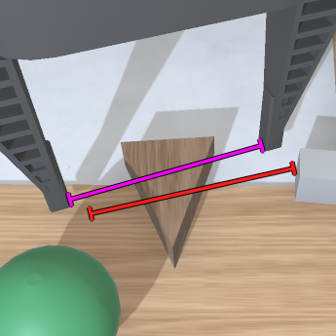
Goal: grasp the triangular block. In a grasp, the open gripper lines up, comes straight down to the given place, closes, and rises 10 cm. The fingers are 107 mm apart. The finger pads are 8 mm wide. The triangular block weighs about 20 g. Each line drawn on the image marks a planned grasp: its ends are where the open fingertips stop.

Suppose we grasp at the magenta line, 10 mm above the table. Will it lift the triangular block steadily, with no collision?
Yes
